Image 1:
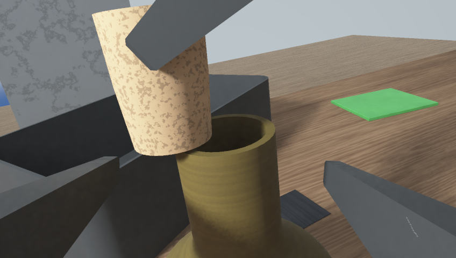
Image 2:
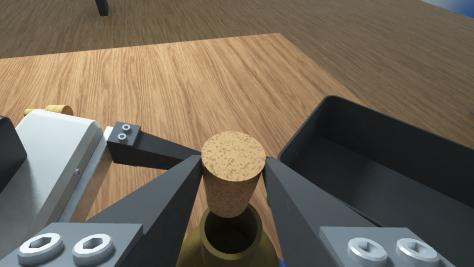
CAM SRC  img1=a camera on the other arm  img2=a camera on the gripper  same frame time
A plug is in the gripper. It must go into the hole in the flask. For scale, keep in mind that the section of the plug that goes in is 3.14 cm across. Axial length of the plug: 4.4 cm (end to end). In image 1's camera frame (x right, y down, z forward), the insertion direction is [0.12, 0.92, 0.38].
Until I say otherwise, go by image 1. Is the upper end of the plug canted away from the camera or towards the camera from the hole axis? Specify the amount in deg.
3° away
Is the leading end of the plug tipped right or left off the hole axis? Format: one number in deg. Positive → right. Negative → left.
-1
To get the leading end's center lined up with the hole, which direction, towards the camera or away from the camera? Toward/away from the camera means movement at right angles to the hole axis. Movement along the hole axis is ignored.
Away
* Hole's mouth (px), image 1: (223, 132)
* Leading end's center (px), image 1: (173, 139)
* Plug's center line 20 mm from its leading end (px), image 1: (163, 84)
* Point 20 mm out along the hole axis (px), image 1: (216, 79)
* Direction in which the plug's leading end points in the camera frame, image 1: [0.12, 0.94, 0.33]
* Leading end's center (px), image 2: (227, 197)
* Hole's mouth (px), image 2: (231, 225)
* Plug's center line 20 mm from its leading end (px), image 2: (230, 179)
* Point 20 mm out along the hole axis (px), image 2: (232, 209)
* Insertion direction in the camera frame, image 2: [-0.06, 0.71, 0.70]
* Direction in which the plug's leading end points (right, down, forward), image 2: [-0.11, 0.71, 0.70]
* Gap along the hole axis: 1.2 mm
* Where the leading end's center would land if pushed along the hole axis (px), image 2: (227, 198)
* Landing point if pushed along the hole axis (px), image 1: (174, 142)
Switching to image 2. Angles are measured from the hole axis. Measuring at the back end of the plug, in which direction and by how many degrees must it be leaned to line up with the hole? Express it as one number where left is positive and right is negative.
+3°
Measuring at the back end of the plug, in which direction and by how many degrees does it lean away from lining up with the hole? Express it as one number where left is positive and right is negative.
-3°
